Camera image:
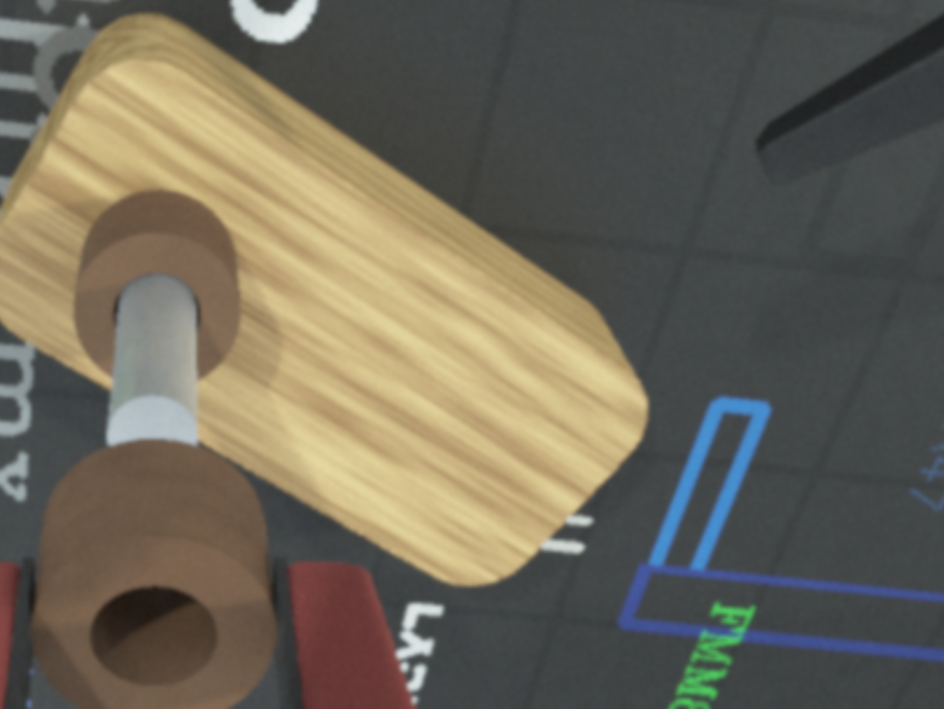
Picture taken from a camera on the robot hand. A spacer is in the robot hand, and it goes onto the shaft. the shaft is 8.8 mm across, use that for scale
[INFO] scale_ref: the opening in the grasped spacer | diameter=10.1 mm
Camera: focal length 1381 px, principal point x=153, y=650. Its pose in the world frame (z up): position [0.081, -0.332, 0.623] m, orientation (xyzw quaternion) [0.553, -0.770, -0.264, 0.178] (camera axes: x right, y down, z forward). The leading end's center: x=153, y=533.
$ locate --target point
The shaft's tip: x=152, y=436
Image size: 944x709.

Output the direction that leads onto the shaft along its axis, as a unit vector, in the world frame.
[0.00, 0.00, -1.00]
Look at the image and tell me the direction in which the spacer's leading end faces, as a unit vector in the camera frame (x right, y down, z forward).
[0.00, -0.63, 0.78]
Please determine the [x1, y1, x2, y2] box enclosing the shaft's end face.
[107, 395, 197, 476]
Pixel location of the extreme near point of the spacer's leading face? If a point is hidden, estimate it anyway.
x=157, y=436
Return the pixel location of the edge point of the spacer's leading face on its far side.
x=150, y=620
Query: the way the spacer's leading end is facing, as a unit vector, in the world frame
[0.04, 0.00, -1.00]
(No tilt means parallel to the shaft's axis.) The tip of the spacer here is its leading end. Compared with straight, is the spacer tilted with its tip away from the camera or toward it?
It's tilted with its tip toward the camera.
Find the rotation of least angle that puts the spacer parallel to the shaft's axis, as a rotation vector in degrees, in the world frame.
[0, 2, 0]
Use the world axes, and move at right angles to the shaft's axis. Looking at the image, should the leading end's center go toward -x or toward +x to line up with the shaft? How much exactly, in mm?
-x, 0.6 mm
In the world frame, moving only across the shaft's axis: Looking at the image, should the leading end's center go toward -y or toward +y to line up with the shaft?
+y
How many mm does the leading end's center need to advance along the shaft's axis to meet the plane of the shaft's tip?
18.8 mm
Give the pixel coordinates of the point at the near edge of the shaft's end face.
x=153, y=395
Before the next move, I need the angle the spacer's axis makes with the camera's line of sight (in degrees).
34 degrees
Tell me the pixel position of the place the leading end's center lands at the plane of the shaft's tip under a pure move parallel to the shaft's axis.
x=157, y=429
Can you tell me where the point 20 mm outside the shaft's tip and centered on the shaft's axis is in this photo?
x=148, y=548
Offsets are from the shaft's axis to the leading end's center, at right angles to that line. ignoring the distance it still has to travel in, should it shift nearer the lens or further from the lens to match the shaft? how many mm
further from the lens, 0.8 mm
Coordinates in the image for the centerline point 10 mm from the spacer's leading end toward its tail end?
x=153, y=603
